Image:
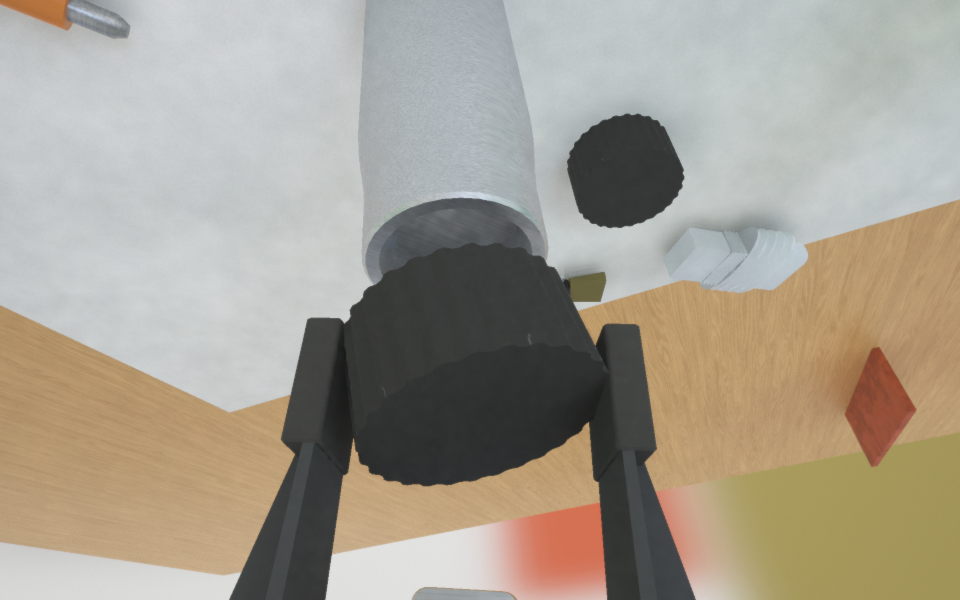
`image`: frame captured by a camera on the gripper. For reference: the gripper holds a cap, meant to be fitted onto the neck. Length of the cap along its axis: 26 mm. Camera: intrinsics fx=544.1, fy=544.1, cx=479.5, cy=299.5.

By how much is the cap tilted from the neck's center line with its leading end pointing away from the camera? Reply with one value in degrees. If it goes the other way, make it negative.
5

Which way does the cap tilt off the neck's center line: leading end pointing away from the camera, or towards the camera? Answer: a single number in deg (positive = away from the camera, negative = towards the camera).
5

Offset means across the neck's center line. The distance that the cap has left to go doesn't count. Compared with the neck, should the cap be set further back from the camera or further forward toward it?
Further forward

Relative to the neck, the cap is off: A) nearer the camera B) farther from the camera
B

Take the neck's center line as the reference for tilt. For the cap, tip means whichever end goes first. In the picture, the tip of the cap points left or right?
left

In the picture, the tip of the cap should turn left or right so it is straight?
right

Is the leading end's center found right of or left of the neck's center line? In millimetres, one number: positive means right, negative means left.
-1

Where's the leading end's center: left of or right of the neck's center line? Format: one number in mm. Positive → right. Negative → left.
-1

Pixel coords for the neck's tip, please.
[456, 263]

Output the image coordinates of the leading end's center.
[457, 328]

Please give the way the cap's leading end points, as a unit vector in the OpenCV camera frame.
[-0.26, -0.73, 0.63]

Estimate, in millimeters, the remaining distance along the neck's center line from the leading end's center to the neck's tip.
18 mm

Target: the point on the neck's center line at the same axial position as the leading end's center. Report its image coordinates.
[461, 322]

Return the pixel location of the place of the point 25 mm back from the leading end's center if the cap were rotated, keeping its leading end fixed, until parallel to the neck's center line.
[465, 427]

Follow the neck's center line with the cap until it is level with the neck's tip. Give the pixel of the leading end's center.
[453, 269]

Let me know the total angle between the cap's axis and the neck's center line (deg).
11°
